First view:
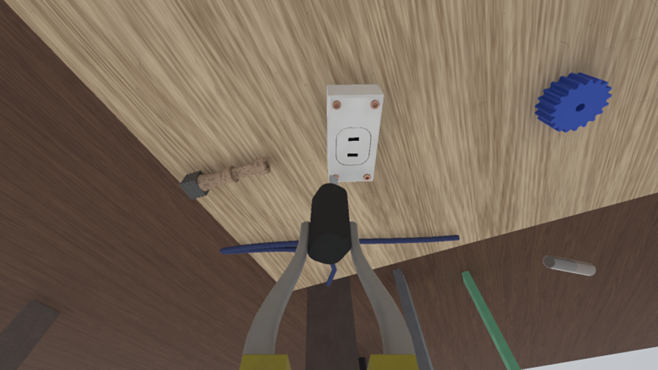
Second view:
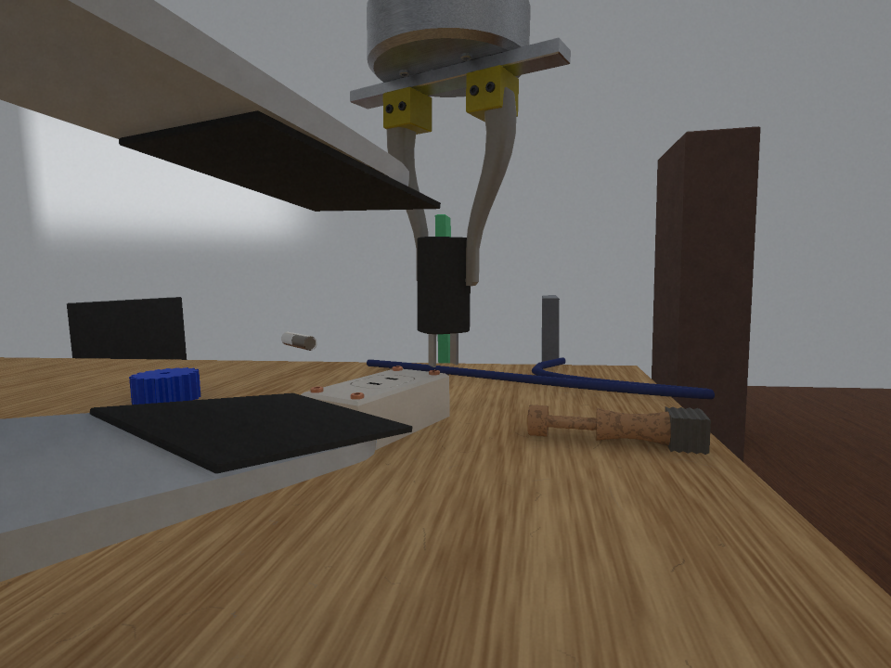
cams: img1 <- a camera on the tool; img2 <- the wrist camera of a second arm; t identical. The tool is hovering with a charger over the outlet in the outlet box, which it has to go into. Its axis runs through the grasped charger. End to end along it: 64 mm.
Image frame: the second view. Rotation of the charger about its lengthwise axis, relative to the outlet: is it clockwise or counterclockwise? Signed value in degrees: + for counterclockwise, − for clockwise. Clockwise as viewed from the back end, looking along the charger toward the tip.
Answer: -28.9
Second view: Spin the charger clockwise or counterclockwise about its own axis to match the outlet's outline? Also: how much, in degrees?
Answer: Counterclockwise, 28.9°
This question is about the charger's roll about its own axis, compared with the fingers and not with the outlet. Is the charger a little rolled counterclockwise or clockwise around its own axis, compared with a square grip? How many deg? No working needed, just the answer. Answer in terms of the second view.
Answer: Clockwise, 28.9°
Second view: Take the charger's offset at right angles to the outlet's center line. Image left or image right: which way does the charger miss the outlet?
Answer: Image right
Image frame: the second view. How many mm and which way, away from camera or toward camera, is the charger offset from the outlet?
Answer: 11 mm away from the camera.
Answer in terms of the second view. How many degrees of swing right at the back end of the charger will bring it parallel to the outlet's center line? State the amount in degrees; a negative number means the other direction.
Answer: -1.4
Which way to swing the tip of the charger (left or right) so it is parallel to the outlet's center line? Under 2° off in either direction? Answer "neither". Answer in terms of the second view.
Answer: neither
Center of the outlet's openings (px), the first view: (353, 147)
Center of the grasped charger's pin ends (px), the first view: (329, 182)
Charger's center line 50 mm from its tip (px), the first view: (329, 231)
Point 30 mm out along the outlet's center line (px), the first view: (358, 171)
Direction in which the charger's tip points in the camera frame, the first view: [0.00, -0.60, 0.80]
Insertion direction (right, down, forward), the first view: [-0.04, -0.61, 0.79]
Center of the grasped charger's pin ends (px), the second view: (443, 365)
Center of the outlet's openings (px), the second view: (383, 381)
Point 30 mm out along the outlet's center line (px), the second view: (381, 319)
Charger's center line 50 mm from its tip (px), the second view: (443, 266)
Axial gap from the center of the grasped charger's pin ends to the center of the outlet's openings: 5 mm
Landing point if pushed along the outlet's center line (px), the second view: (443, 374)
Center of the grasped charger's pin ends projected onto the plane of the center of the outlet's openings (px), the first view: (329, 178)
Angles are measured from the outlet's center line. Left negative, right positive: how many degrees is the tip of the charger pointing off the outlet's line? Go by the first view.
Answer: 2.1°
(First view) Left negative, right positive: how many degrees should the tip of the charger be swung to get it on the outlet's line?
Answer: -2.1°
